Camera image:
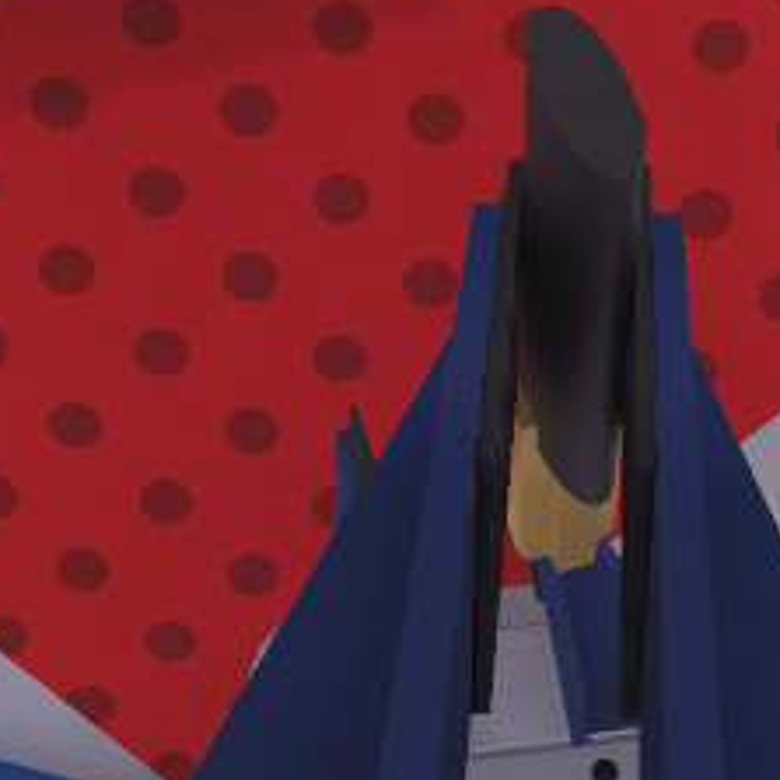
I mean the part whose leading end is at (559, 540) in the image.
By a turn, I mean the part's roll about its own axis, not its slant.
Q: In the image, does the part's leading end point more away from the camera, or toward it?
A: Away

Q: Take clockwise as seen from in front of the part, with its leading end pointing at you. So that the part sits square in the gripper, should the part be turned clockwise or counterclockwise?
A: Counterclockwise
